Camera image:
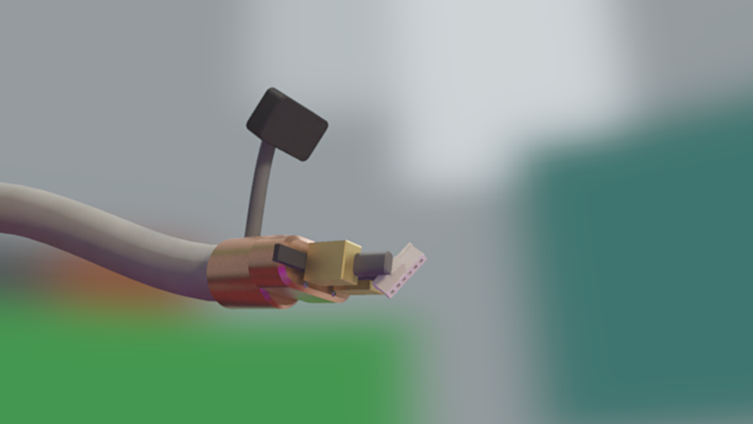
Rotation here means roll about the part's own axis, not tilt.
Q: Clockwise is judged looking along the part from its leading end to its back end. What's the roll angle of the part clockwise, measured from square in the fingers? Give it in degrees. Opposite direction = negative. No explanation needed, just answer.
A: 19
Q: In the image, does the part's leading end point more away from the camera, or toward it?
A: toward
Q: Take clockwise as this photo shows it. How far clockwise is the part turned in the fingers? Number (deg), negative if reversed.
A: 19
